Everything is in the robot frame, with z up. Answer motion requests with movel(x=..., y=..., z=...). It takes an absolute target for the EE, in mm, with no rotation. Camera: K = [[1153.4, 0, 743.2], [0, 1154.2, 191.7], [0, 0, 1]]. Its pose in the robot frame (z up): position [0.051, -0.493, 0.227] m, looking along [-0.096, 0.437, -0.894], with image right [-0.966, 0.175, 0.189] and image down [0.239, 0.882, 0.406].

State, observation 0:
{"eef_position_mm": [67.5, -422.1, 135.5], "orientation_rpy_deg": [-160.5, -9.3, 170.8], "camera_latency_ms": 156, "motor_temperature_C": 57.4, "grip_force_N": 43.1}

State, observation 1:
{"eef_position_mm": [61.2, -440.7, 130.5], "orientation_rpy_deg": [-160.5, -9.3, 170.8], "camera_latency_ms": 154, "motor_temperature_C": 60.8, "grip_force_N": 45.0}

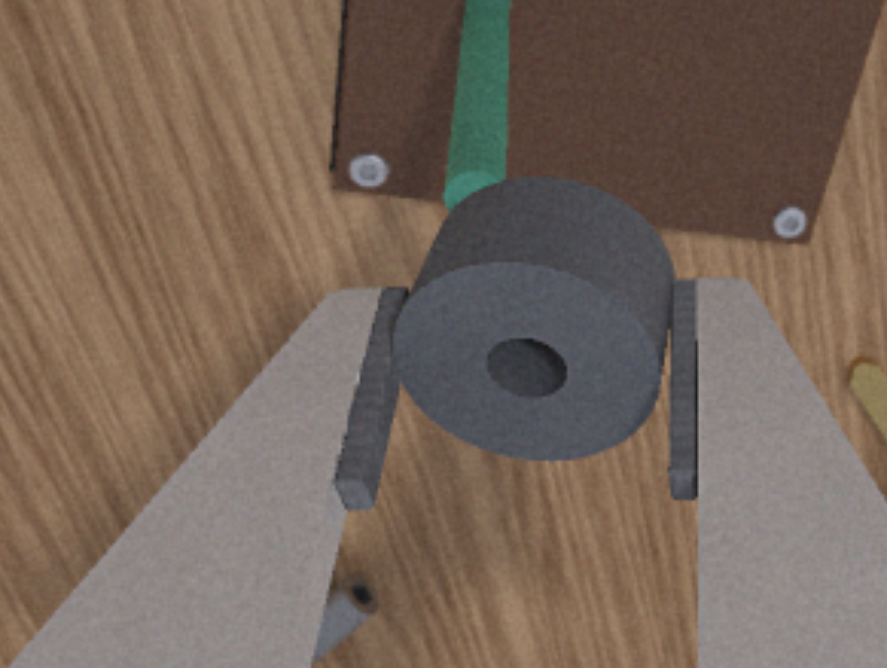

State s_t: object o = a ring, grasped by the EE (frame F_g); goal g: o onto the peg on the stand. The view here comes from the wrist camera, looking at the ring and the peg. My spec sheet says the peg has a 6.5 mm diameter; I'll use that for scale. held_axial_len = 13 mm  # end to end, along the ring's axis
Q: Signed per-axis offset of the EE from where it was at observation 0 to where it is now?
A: [-6.3, -18.6, -5.0]
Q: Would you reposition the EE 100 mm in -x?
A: movel(x=-38.8, y=-440.7, z=130.5)
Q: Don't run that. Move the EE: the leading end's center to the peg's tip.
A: movel(x=68.6, y=-443.6, z=113.9)
